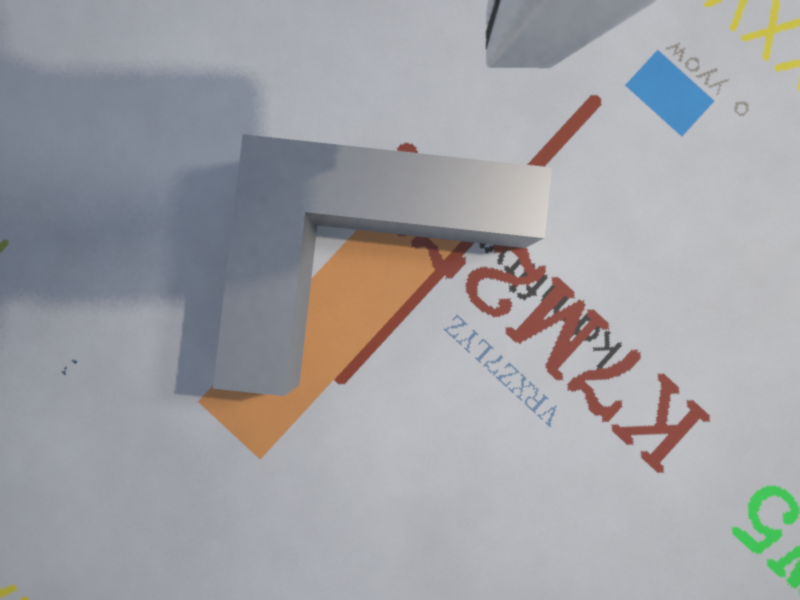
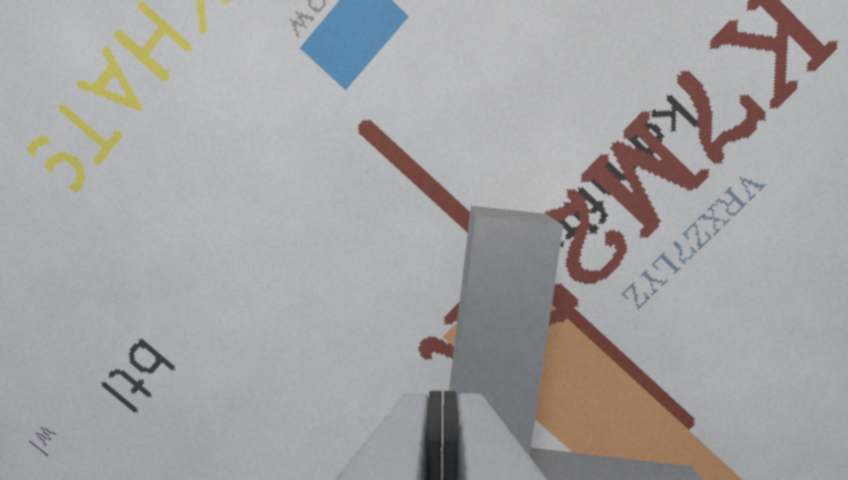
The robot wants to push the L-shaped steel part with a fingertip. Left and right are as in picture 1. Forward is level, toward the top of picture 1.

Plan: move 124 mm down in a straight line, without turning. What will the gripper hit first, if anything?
The L-shaped steel part
